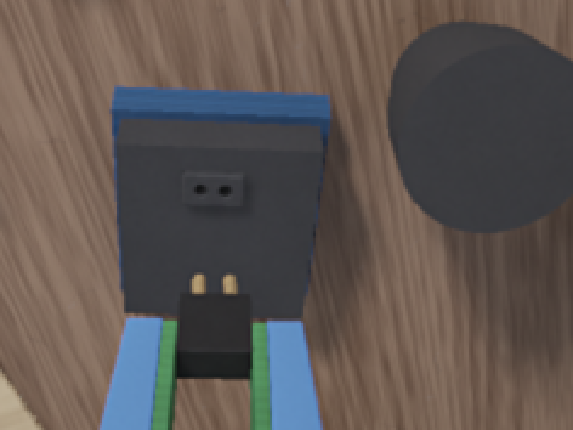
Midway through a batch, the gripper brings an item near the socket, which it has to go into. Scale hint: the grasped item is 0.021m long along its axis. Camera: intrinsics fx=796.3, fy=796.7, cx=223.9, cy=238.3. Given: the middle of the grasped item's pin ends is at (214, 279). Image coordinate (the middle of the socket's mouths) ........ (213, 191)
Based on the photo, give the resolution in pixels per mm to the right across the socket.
4.9
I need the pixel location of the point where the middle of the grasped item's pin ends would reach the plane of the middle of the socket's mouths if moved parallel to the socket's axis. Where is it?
(218, 169)
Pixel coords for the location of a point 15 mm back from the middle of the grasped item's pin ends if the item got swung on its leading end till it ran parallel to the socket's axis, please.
(212, 342)
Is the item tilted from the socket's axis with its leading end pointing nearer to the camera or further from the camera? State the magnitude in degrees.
2° further
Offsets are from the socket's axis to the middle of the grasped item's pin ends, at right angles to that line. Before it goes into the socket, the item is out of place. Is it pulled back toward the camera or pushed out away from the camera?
Pulled back
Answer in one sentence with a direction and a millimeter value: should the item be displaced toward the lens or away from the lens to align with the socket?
It should be displaced 5.3 mm away from the lens.
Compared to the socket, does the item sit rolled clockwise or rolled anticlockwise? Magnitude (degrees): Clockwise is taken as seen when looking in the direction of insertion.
0°
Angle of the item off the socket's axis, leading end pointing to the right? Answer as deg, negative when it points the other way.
-1
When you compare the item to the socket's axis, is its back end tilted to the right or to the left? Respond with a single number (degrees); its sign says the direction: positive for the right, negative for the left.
1
